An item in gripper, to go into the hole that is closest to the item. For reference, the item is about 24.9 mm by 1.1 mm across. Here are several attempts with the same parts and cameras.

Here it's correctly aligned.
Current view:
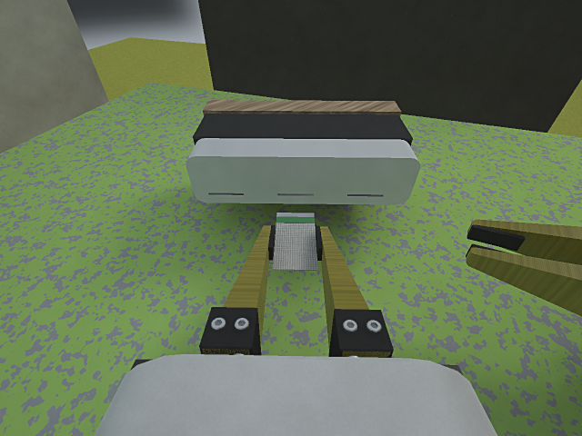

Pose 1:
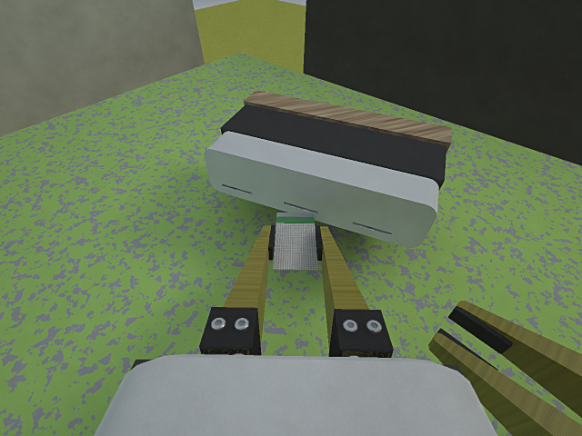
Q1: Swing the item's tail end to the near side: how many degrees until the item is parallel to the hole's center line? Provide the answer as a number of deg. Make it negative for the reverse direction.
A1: -11.1
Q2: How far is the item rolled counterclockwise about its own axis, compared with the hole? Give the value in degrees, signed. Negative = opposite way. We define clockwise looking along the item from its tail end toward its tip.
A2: 1.6
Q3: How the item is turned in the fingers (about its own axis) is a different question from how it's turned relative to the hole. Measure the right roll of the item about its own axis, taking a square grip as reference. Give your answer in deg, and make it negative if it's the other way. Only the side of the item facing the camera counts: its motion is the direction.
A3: 0.0
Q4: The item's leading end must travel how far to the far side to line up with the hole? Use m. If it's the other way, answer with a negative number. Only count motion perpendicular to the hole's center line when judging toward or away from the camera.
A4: 0.0039
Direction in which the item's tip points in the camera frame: [0.02, -0.68, 0.73]

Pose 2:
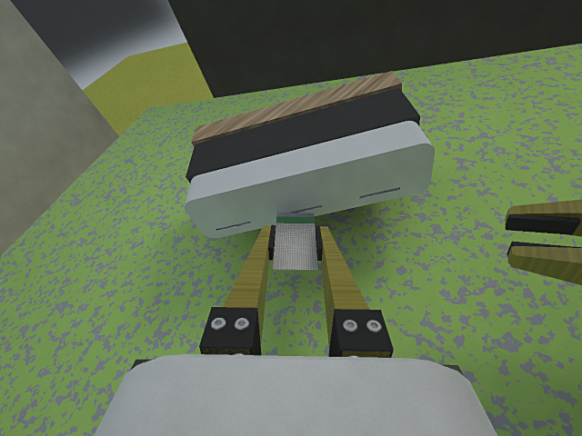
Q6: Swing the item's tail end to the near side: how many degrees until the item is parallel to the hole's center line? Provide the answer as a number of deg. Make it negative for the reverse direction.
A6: -5.0
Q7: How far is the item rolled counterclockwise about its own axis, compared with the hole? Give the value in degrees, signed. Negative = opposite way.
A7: -14.8
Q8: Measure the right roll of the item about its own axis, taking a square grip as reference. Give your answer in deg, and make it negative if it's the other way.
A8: 0.0
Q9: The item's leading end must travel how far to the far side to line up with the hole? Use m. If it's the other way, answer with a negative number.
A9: -0.0008
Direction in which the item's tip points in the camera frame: [0.02, -0.68, 0.73]

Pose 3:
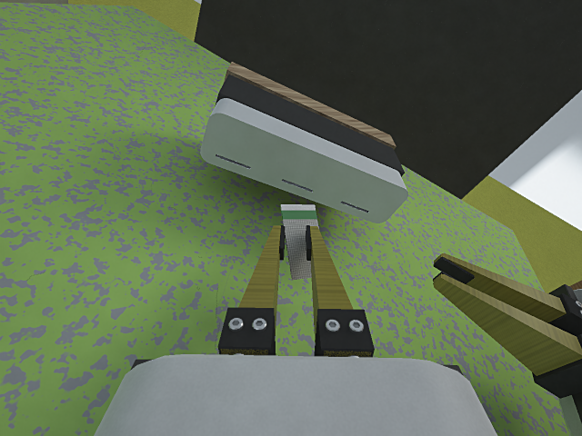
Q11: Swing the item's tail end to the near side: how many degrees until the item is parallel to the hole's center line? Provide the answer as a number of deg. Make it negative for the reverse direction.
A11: 31.2
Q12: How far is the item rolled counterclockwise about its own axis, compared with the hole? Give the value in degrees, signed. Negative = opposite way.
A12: 0.2
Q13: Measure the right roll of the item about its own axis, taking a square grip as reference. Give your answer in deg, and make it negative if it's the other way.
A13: 26.4
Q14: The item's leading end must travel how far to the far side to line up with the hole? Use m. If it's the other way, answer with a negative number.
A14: 0.0099
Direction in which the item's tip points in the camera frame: [-0.15, -0.95, 0.28]

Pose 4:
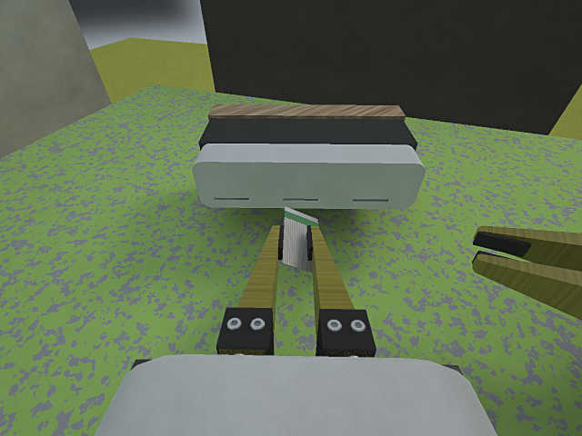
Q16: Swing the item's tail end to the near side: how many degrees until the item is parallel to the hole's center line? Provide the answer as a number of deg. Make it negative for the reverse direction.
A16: 0.0
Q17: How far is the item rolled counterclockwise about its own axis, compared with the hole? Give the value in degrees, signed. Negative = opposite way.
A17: -26.9
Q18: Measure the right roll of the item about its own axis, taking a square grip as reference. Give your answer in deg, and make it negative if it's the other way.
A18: 26.9
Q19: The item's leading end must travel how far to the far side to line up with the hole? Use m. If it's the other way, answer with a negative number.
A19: 0.0032
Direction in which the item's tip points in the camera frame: [0.02, -0.68, 0.73]

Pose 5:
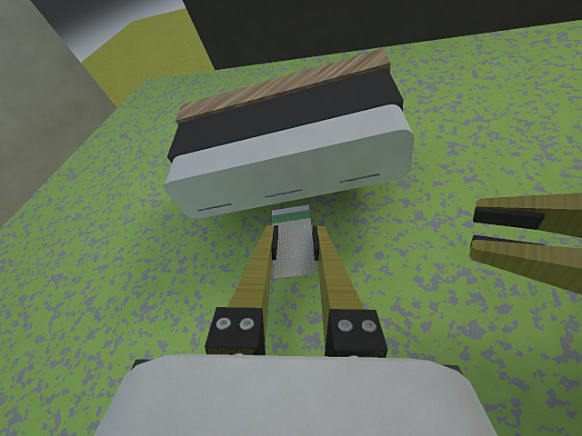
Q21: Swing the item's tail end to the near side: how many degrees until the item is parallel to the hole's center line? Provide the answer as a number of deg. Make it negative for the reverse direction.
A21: 6.7
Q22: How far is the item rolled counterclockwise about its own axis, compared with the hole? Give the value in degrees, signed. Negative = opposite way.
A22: -3.5
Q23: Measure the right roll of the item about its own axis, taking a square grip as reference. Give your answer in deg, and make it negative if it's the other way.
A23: -10.8
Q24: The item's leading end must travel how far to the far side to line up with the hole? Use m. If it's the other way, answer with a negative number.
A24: -0.0030
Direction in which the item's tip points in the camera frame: [-0.06, -0.85, 0.52]
